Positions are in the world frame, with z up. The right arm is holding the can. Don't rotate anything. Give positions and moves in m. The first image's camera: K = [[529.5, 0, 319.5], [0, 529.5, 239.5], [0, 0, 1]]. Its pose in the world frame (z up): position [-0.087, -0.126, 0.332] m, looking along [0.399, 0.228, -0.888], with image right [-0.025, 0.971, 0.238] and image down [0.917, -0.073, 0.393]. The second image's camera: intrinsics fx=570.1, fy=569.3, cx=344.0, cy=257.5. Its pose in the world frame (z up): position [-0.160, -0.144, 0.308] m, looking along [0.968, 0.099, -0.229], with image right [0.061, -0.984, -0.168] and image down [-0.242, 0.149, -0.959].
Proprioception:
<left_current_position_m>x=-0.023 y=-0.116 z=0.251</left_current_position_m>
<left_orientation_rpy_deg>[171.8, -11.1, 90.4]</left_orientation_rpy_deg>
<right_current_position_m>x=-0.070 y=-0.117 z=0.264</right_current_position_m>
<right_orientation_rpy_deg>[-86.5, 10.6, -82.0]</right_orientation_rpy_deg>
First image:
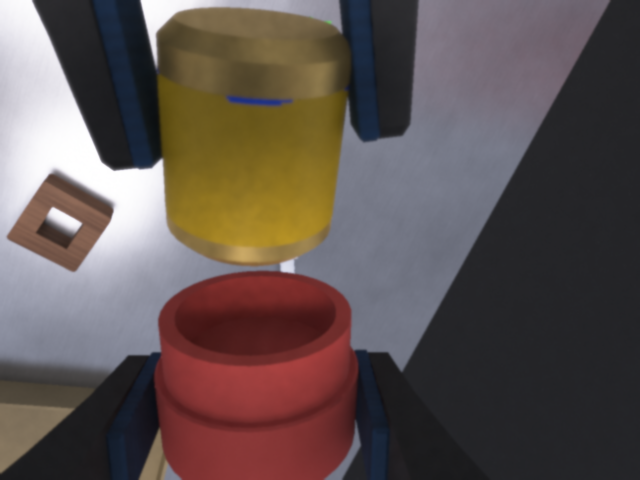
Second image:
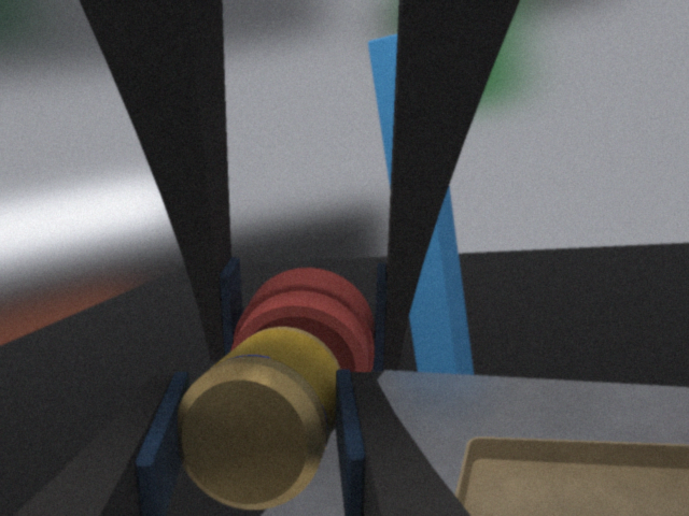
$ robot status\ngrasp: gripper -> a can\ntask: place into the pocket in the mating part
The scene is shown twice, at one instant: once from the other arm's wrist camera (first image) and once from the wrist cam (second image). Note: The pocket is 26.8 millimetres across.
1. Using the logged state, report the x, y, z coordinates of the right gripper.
x=-0.070 y=-0.117 z=0.264
